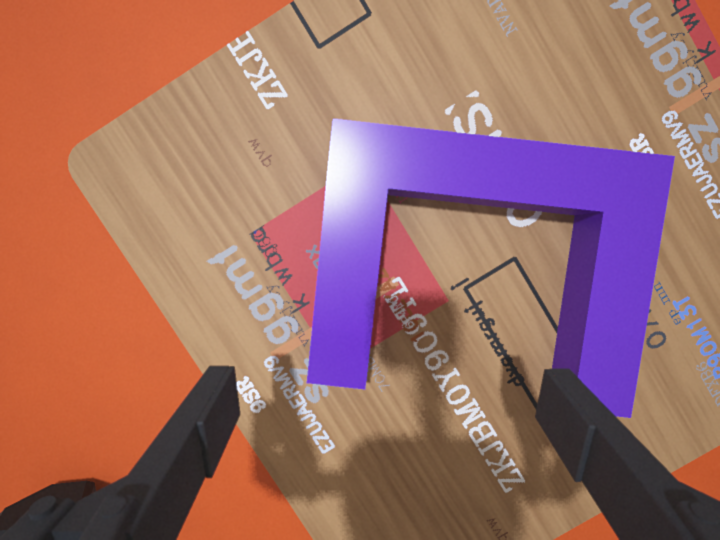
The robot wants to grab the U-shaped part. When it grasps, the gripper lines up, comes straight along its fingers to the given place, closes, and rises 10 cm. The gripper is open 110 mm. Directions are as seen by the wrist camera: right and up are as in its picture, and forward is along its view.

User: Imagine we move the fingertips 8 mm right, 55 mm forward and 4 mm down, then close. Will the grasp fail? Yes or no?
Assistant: No

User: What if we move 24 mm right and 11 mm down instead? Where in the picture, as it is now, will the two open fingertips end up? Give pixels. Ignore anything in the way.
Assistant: (304, 419) and (605, 422)

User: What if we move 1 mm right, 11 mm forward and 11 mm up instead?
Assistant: (250, 353) and (528, 356)

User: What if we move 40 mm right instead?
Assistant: (348, 390) and (649, 393)

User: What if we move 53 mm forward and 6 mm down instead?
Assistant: (272, 368) and (489, 370)

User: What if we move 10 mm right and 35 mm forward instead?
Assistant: (284, 365) and (523, 367)

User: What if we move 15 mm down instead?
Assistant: (238, 432) and (538, 435)
